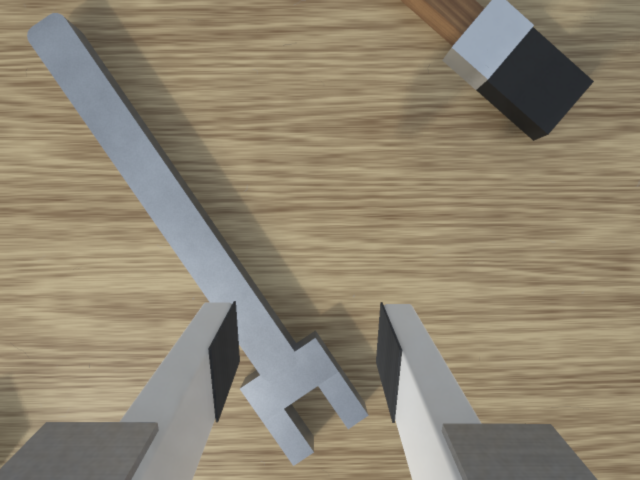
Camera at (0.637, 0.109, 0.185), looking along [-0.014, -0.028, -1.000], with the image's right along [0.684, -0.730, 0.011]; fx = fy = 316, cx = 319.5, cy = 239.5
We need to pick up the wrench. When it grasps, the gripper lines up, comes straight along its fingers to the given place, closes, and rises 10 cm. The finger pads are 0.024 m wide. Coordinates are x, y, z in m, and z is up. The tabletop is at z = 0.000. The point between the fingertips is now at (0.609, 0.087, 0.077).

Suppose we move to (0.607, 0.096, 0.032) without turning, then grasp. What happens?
The fingers miss it, and close on air.
